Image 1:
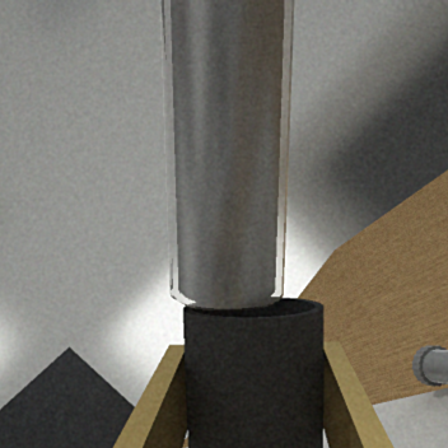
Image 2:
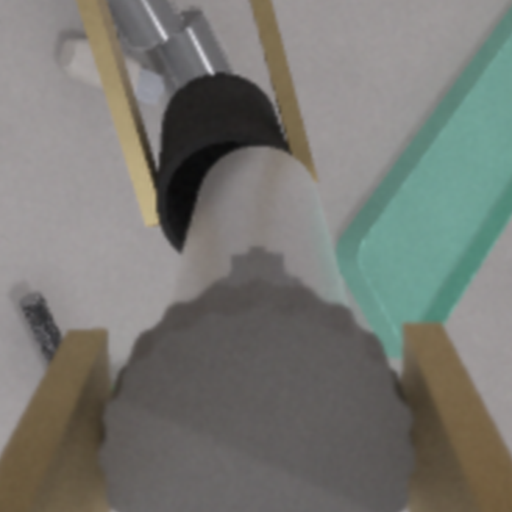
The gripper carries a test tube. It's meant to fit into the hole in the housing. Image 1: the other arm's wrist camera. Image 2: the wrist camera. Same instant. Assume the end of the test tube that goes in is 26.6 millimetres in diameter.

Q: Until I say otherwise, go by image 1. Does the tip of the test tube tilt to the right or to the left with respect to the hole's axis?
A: Left
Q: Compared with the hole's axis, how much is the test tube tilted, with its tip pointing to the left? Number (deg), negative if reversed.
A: 2
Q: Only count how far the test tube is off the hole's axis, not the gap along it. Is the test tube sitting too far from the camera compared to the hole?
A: Yes
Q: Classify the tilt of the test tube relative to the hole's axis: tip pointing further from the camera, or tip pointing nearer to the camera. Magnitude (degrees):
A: 8° further
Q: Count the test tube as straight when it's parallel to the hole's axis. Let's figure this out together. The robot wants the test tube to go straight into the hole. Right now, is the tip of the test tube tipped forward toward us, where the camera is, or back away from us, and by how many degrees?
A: Back away from us, 8 degrees.
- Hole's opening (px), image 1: [253, 306]
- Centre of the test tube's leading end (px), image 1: [227, 296]
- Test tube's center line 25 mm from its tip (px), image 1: [227, 187]
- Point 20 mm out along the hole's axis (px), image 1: [251, 219]
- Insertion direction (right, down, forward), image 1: [0.02, 0.99, 0.16]
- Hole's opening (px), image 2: [229, 203]
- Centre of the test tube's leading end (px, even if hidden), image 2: [258, 204]
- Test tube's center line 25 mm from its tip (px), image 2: [258, 231]
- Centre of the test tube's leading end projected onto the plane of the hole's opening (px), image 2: [257, 201]
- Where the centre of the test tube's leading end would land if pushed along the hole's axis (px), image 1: [227, 305]
